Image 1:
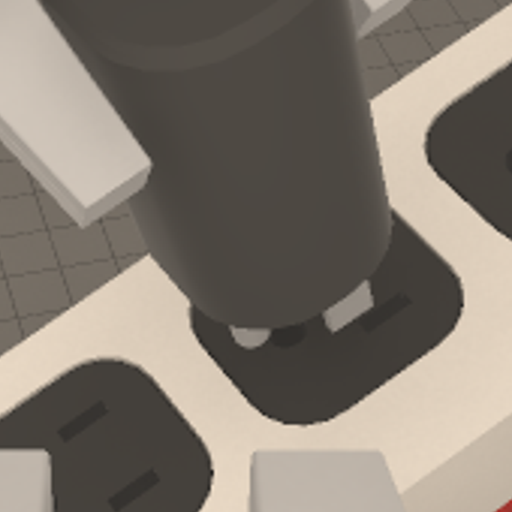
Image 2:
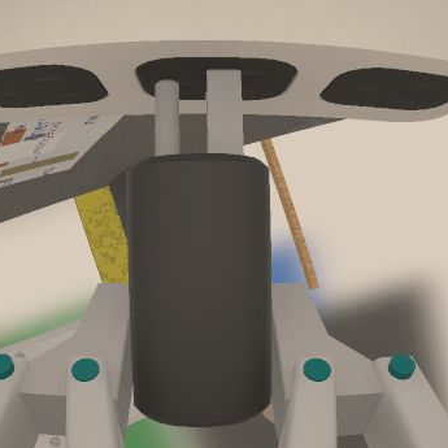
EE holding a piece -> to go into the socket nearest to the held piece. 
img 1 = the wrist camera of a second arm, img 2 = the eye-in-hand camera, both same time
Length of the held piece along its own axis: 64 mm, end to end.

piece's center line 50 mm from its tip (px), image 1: [205, 36]
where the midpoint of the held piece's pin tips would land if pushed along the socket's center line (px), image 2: [196, 79]
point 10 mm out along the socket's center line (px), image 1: [311, 260]
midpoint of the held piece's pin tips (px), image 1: [289, 308]
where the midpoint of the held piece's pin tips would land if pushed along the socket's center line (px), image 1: [290, 311]
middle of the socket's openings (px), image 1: [323, 303]
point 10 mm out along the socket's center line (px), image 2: [215, 128]
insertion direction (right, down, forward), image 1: [0.24, 0.49, 0.83]
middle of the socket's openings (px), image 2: [215, 82]
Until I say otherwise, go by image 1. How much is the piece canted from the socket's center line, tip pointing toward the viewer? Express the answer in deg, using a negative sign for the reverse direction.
3
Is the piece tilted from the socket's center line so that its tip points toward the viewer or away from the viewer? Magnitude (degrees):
toward, 3 degrees
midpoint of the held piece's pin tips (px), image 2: [196, 81]
